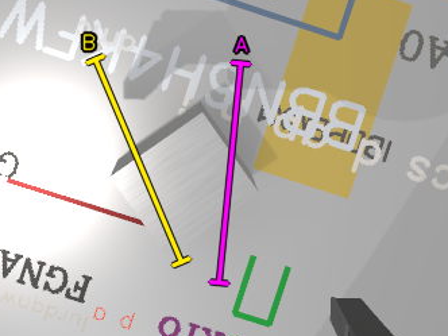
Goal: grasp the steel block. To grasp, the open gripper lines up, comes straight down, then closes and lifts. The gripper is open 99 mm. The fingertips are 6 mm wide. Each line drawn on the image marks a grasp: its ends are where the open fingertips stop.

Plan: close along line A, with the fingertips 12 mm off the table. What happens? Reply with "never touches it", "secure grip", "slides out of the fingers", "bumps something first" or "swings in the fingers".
slides out of the fingers
